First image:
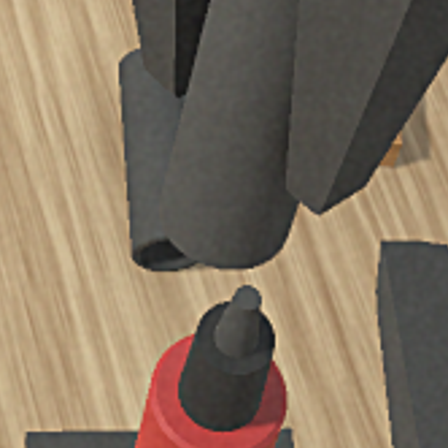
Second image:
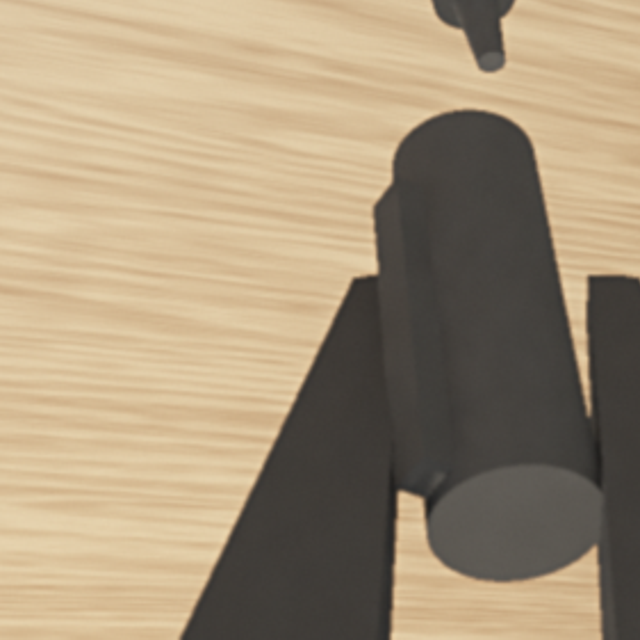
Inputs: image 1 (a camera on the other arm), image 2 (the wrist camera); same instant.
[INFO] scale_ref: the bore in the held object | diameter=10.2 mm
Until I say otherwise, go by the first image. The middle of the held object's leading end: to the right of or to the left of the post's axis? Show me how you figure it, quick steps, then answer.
Leading end at (223, 217), post at (247, 297)
Gap along the axis ≈ 10.5 mm
Pushed straight on, it lands at (209, 270)
Its miss has a component of 43.8 px to the left
Scale that way ≈ 10.31 px/mm
Offset = 43.8 / 10.31 = 4.2 mm
So: Left
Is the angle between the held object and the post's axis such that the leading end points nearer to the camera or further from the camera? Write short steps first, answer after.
If it were straight, the held object would be seen about 30° from end-on
It's seen about 39° from end-on
Its back end leans 39 - 30 = 9° further from the camera, so its leading end points nearer to the camera
So: Nearer
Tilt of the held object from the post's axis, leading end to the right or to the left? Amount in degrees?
Left, 1°
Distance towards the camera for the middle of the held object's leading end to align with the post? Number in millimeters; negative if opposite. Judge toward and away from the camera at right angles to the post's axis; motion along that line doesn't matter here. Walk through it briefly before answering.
The first image: leading end at (223, 217), post at (247, 297)
The second image: leading end at (463, 163), post at (491, 62)
Let g be the gap along the axis, d the offset away from the first image's camera, and s the offset to the right in the first image
s ≈ -4.2 mm
In the first image it looks 6.4 mm out along the axis: 0.48 g + 0.88 d + 0.02 s = 6.4
In the second image it looks 7.7 mm out along the axis: 0.72 g - 0.64 d - 0.28 s = 7.7
Solving: g = 10.5 mm, d = 1.6 mm
So: +1.6
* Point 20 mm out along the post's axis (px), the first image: (279, 193)
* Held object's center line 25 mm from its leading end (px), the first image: (276, 38)
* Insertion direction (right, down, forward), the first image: [-0.09, 0.60, 0.79]
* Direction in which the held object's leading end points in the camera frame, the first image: [-0.14, 0.71, 0.69]
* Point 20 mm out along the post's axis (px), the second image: (536, 234)
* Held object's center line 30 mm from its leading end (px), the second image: (504, 439)
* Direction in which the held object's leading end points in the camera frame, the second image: [-0.11, -0.59, 0.80]
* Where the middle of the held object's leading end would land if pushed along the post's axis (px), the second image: (443, 77)
